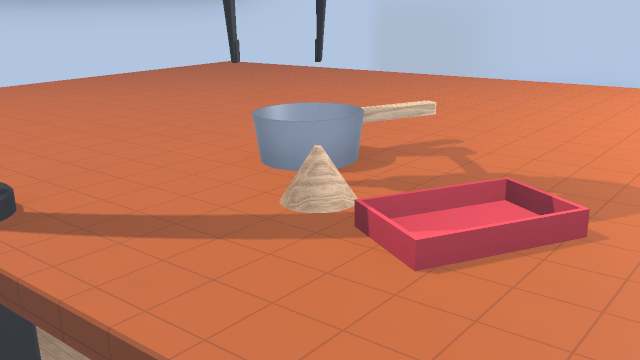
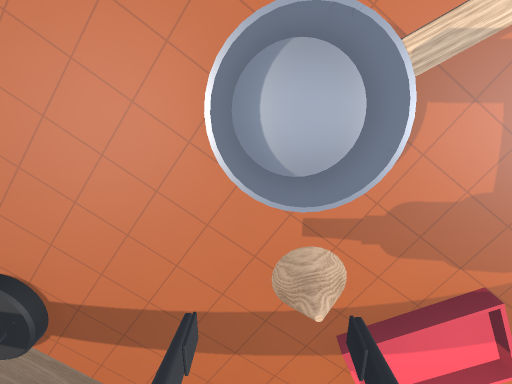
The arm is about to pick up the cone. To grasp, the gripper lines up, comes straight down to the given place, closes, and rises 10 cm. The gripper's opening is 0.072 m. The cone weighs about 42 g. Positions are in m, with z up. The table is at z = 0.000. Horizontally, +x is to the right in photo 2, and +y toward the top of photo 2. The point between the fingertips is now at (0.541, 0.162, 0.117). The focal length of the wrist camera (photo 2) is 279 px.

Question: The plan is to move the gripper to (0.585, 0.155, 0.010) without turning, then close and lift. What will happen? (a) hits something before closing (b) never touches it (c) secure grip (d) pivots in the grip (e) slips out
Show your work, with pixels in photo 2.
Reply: Open fingertips: (277, 236) and (362, 237)
Their height above the table: 0.010 m
Way in: clear.
Between the pads: nothing. They close 0.013 m to the side of it.
Answer: b

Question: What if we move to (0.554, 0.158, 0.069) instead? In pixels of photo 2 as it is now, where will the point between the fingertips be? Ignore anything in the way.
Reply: (289, 275)

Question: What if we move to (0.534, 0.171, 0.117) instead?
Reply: (258, 310)
